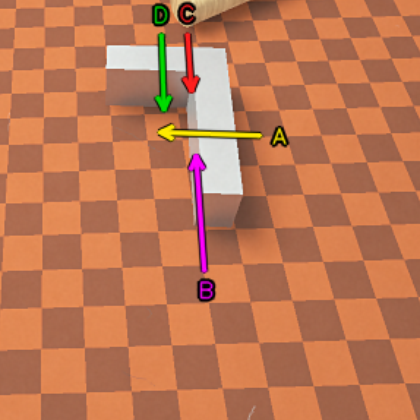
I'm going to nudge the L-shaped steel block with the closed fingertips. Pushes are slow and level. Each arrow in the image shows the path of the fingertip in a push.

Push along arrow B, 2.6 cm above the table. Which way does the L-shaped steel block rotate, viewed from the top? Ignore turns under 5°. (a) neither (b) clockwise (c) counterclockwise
a

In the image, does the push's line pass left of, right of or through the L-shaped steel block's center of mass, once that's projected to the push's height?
Through it

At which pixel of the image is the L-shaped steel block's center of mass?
[188, 113]

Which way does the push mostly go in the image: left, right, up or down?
up

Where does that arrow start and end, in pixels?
From [204, 270] to [196, 156]
